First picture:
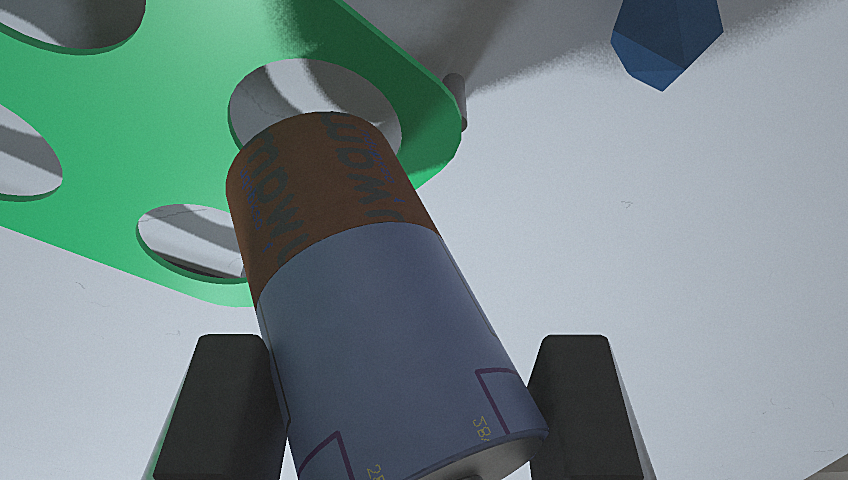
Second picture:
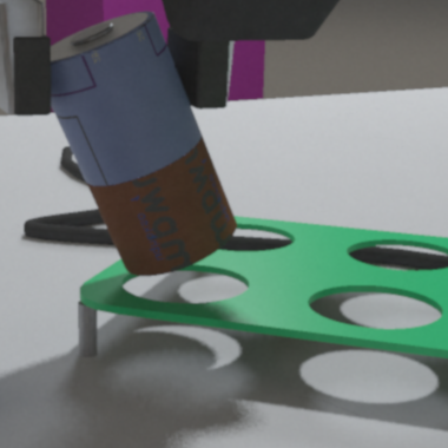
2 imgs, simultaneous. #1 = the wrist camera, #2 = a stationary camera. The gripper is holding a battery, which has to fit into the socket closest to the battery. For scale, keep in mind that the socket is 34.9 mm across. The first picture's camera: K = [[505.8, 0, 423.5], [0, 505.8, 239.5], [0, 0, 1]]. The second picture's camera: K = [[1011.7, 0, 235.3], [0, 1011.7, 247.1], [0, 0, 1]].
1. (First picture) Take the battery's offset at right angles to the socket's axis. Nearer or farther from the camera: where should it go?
nearer
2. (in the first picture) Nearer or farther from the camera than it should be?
farther
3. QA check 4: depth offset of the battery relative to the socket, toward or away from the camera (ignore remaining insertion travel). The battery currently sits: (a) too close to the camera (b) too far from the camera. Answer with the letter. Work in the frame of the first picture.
b
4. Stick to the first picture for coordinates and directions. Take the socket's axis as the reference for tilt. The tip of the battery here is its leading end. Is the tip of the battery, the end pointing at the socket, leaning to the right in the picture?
No
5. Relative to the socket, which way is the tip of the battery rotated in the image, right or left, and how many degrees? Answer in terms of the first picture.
Left, 22.5 degrees
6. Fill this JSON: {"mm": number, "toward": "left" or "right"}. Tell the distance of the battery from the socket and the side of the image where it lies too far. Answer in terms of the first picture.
{"mm": 1.3, "toward": "right"}
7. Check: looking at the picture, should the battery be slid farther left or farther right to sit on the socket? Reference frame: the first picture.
Farther left
